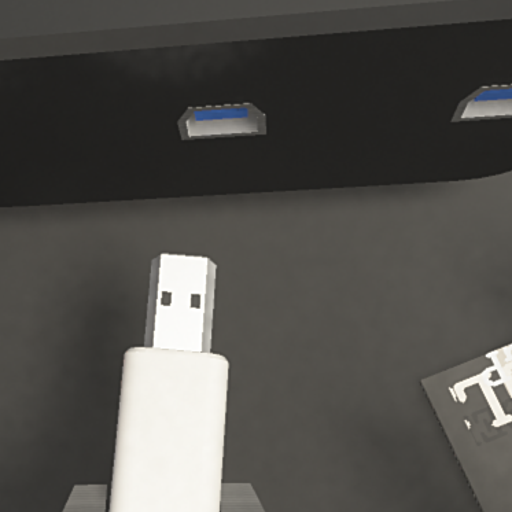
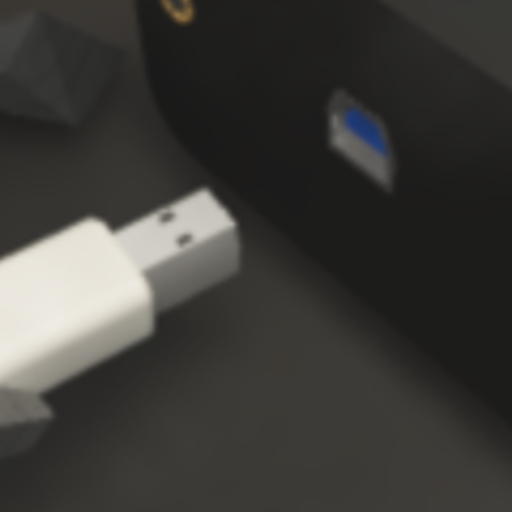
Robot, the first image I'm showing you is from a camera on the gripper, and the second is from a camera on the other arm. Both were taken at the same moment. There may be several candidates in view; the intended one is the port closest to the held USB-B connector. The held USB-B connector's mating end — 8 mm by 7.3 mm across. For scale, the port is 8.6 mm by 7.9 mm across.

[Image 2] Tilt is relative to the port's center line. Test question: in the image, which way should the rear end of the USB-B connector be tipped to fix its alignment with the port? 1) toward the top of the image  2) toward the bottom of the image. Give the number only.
2
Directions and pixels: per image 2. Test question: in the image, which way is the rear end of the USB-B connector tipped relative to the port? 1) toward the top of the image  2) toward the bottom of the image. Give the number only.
1
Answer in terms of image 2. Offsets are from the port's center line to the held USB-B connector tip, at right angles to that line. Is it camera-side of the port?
No.
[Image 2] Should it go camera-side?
Yes.
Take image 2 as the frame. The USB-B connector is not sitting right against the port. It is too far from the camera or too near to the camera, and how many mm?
Too far from the camera, by 9.2 mm.
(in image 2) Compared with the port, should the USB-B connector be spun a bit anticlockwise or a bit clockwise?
anticlockwise
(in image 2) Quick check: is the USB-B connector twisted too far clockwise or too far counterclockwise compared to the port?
clockwise
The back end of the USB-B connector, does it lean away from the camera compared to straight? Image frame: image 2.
Yes
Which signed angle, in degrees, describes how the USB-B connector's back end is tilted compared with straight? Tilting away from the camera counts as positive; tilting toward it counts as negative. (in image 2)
+2°
